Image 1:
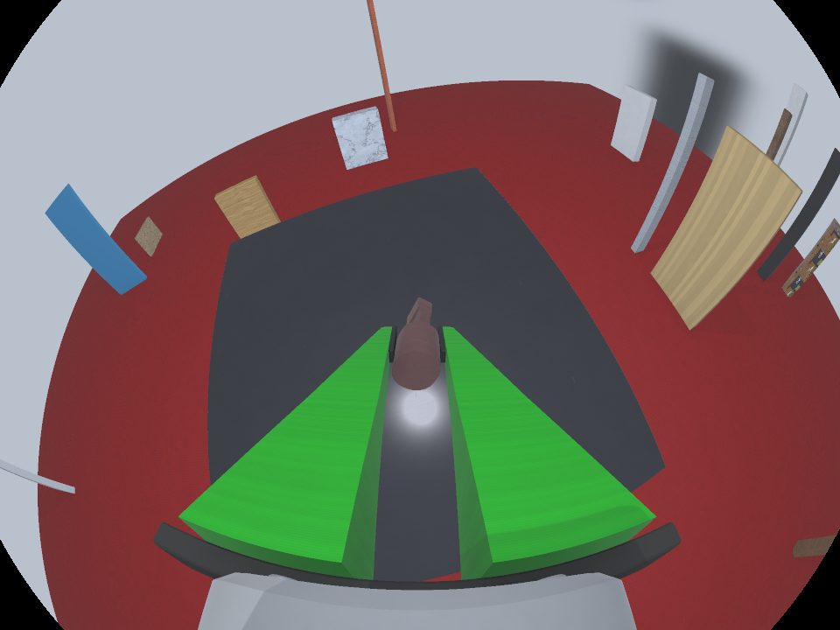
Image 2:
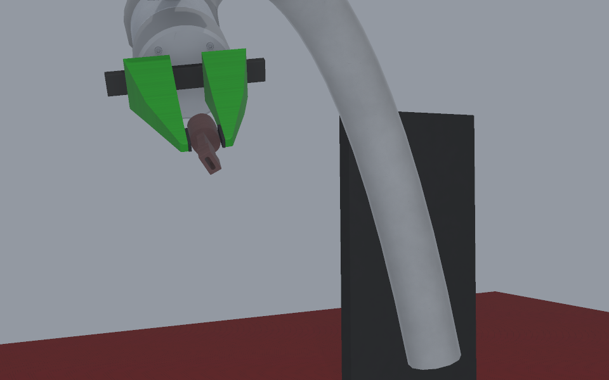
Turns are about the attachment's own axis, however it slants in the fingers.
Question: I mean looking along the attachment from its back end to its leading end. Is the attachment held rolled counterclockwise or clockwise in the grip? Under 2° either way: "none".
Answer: Clockwise
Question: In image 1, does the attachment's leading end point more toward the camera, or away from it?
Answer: Away
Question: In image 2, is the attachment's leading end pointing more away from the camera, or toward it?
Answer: Toward
